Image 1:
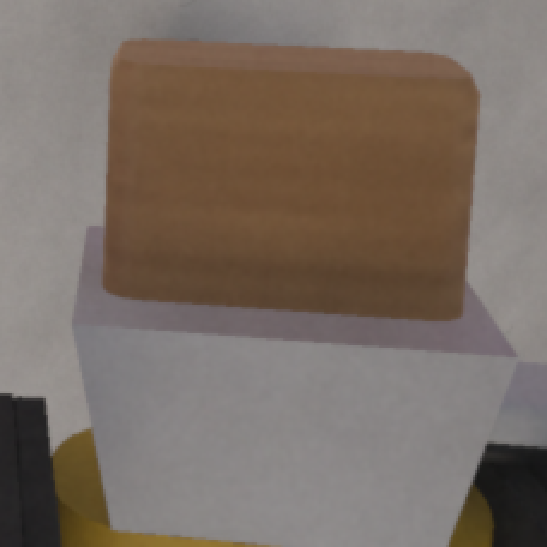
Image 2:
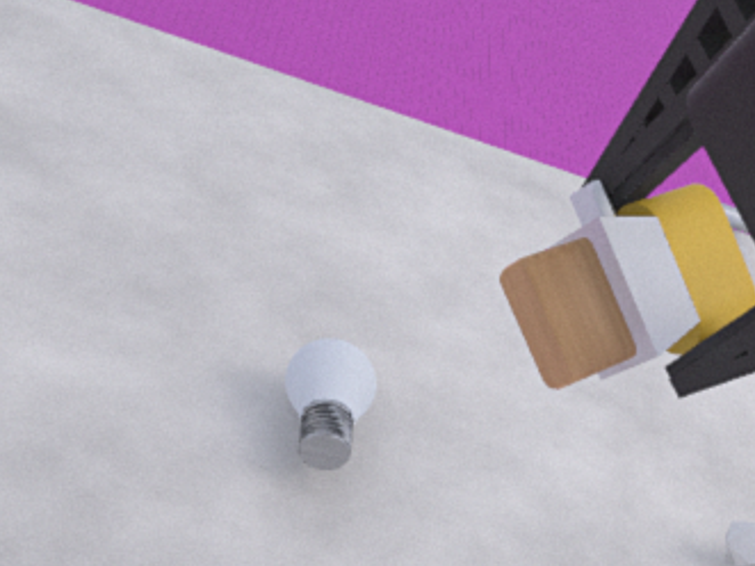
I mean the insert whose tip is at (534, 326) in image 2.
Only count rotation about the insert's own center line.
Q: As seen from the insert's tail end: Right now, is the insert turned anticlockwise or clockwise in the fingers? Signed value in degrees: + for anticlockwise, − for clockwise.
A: 8.0
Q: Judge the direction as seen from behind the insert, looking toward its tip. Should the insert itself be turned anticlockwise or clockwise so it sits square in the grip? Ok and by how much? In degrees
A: 8.0° clockwise
